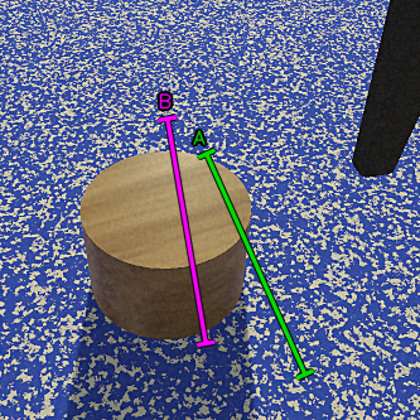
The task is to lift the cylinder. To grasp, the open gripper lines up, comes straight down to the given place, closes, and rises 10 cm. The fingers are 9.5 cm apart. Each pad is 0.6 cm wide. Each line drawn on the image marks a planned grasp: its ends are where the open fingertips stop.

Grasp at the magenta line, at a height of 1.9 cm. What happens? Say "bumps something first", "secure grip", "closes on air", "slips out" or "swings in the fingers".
secure grip
